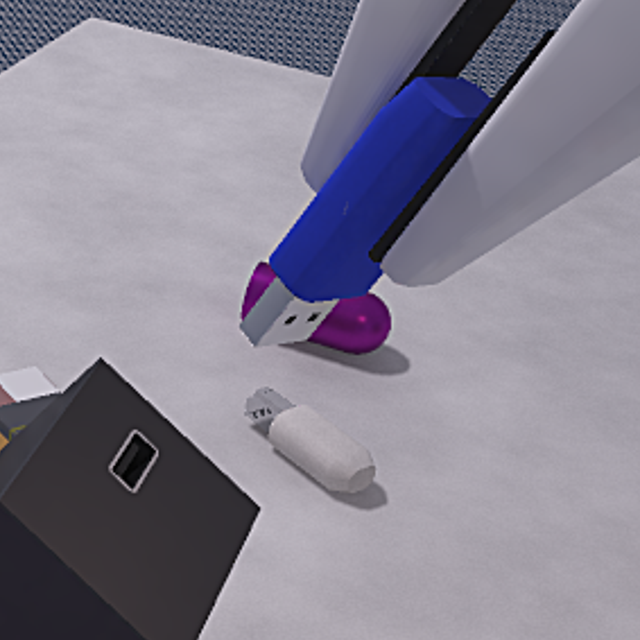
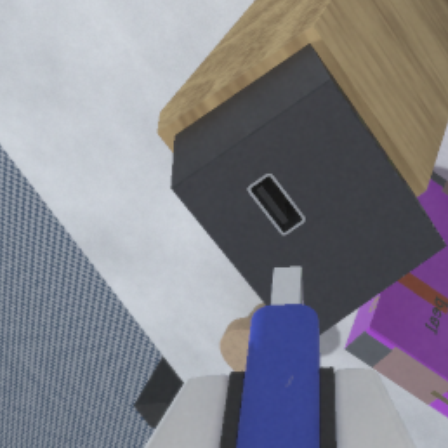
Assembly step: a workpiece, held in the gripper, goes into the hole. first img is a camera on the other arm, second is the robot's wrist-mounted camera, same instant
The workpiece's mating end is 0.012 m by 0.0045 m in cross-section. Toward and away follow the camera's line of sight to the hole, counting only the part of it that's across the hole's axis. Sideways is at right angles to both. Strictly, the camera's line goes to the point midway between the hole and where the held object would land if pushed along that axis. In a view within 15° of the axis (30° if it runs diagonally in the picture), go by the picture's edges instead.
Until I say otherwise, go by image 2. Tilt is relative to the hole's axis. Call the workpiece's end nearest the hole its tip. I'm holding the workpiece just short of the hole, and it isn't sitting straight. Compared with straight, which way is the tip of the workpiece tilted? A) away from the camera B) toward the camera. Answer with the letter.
B

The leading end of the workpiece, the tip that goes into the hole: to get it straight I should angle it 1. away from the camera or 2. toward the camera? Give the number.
1

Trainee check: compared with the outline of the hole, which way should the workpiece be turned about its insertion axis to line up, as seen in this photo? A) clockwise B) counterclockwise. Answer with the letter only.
B

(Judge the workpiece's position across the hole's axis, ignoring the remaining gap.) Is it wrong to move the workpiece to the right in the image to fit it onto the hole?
No

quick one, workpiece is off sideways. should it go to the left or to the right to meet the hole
to the right

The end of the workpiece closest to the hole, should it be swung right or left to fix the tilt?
It should be swung left.

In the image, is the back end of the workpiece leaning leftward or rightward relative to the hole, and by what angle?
Leftward, 9.2°
